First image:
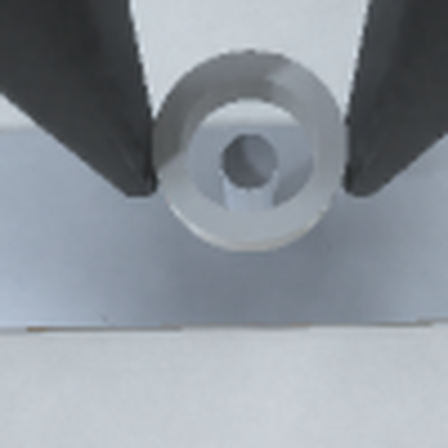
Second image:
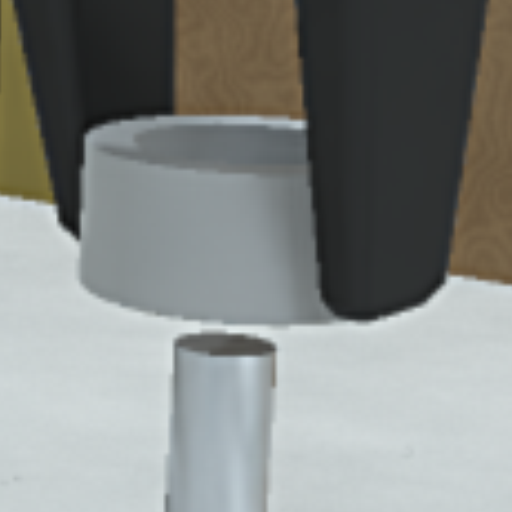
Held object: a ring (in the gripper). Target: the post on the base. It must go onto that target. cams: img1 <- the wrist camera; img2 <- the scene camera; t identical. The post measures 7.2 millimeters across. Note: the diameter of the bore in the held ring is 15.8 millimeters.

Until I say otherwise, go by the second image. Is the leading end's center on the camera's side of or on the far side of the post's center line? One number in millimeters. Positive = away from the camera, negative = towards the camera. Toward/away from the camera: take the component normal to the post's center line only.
0.6
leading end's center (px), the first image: [249, 162]
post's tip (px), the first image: [249, 161]
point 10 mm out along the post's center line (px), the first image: [249, 145]
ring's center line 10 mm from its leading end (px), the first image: [249, 145]
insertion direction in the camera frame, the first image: [-0.02, 0.05, 1.00]
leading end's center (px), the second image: [237, 289]
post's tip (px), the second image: [225, 344]
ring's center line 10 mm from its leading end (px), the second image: [244, 156]
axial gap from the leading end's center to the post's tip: 4.1 mm
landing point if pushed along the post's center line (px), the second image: [233, 343]
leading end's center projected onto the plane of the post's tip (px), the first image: [249, 167]
